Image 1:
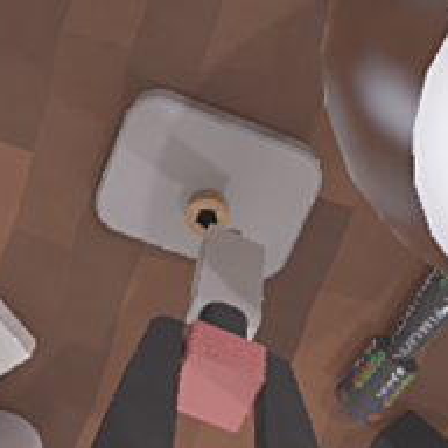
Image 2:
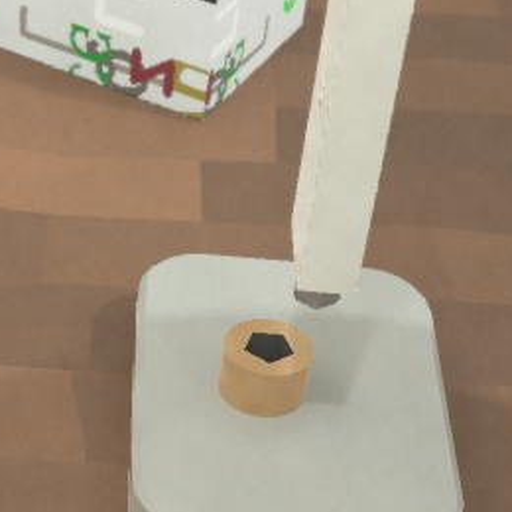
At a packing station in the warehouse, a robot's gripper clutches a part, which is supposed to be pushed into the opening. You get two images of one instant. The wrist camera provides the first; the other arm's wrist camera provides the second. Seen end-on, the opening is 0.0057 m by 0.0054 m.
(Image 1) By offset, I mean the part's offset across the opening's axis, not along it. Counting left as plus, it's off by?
-6.3 mm
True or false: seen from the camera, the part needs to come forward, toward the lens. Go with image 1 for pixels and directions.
False
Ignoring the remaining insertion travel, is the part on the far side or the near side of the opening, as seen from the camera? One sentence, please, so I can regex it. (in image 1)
It is on the near side.
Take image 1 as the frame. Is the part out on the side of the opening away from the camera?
No
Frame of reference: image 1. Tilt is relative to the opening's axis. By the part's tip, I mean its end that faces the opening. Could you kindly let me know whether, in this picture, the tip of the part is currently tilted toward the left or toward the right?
The tip is tilted toward the right.
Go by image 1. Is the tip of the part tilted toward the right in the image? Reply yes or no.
yes
